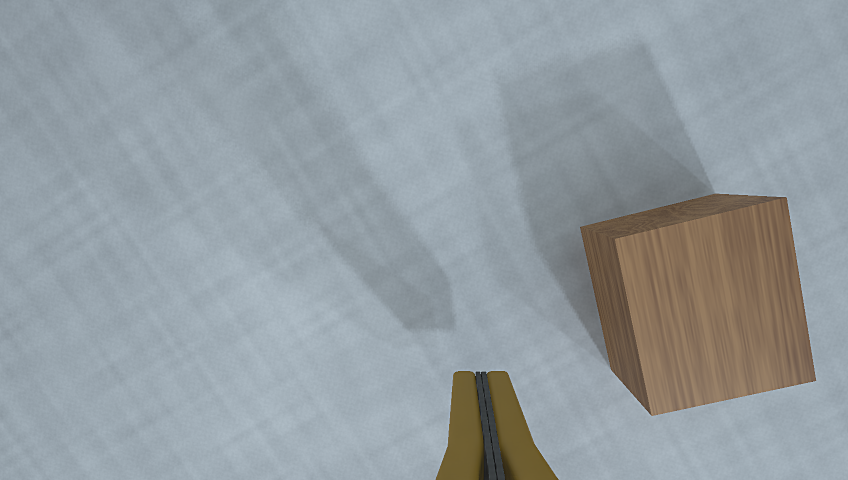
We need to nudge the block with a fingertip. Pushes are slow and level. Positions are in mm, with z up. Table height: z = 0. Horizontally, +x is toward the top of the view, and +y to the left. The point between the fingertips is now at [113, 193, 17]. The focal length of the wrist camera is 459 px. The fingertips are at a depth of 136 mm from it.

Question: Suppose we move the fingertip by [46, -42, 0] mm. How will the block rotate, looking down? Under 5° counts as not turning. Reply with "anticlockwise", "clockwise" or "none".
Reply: clockwise
